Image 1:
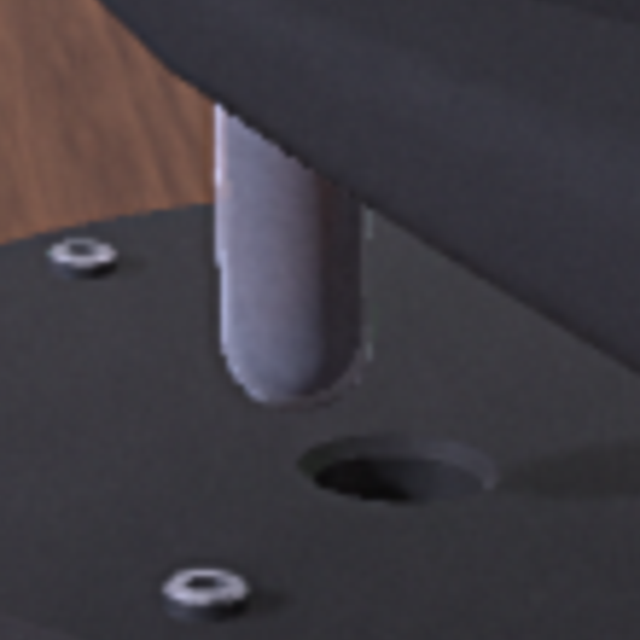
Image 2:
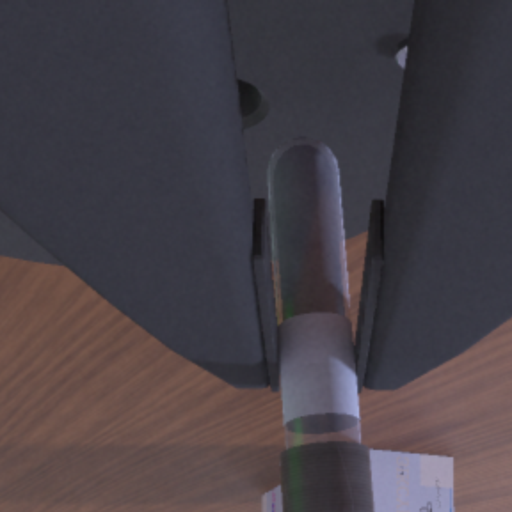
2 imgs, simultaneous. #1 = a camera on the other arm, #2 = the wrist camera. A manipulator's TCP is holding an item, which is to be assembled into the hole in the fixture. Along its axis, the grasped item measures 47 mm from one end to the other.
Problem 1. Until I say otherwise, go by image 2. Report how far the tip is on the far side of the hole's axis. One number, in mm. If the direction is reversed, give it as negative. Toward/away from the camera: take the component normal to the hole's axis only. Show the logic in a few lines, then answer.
Image 2: tip at (300, 142), hole at (220, 105)
Image 1: tip at (300, 404), hole at (399, 467)
Let g be the gap along the axis, d the offset away from image 2's camera, and s the offset to the right in image 2
s ≈ 9.8 mm
In image 2 it looks 3.6 mm out along the axis: 0.85 g + 0.53 d - 0.02 s = 3.6
In image 1 it looks -5.7 mm across the axis (right is positive): -0.6 d - 0.8 s = -5.7
Solving: g = 6.7 mm, d = -3.6 mm
Final answer: -3.6
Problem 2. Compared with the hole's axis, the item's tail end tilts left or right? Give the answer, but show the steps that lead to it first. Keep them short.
Tip at (300, 142)
30 mm back along its center line: (318, 383)
If it were straight, that would be at (297, 384)
The difference has a component of 21.4 px right
At about 8.78 px/mm, that's 21.4 / 8.78 = 2.4 mm
Its tail end leans asin(2.4 / 30) = 5° that way, so its tip points left
Final answer: right
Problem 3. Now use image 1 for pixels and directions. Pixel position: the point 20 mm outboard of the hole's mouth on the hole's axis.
(412, 139)
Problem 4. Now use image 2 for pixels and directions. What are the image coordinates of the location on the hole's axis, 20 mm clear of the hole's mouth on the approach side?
(216, 257)
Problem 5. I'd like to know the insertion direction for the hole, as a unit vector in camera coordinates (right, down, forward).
[0.01, -0.98, 0.17]
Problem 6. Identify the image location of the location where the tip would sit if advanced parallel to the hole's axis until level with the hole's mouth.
(301, 91)
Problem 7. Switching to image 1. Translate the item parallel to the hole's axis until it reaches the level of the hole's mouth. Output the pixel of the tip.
(296, 515)
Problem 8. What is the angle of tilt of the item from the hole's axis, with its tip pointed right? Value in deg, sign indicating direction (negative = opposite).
+3
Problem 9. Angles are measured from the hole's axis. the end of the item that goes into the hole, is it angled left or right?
right
